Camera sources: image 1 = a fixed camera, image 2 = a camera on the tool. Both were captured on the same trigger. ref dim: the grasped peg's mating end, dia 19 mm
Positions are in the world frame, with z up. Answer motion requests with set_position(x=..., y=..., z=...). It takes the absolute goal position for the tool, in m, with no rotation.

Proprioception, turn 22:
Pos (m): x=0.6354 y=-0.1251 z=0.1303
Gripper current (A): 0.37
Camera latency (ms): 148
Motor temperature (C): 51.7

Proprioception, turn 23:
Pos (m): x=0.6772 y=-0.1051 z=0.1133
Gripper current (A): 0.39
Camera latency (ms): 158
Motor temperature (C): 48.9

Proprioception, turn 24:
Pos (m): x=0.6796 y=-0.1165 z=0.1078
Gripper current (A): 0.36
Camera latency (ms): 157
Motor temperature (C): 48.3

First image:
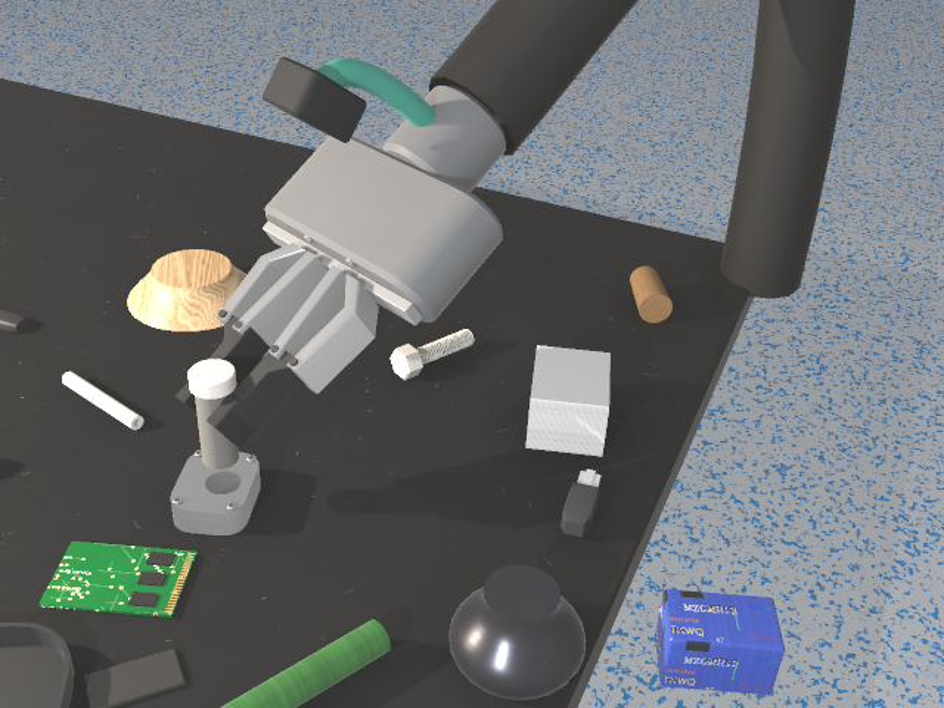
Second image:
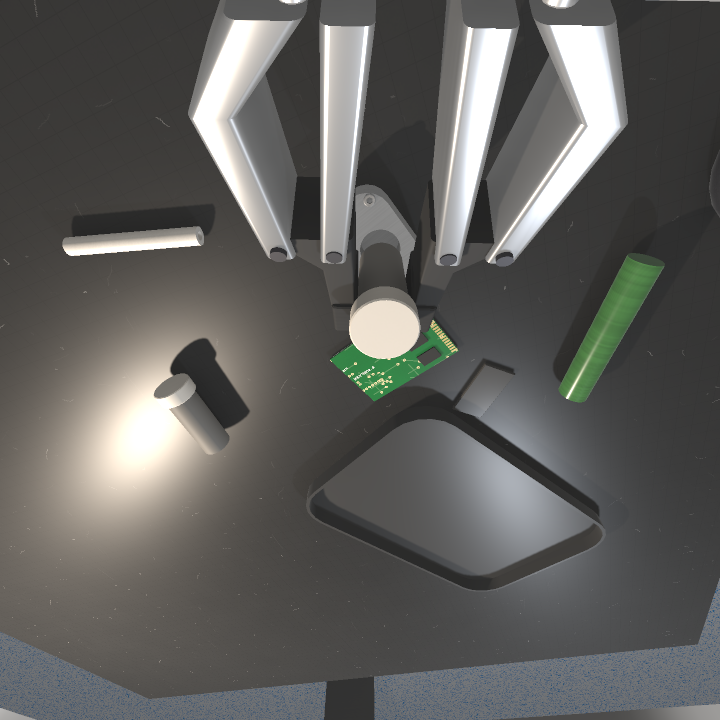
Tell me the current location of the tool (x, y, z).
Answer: x=0.6796 y=-0.1165 z=0.1078
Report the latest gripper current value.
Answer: 0.36 A
